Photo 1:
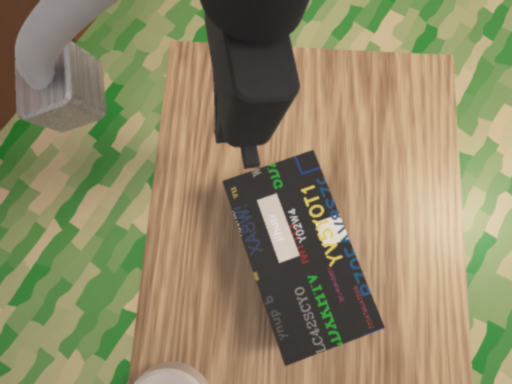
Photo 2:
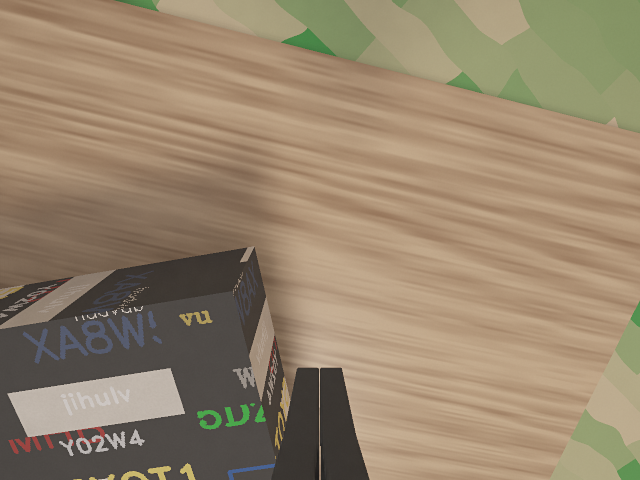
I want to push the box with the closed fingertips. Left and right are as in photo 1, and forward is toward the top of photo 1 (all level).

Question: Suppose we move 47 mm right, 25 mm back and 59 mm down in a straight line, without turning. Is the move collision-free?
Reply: No.
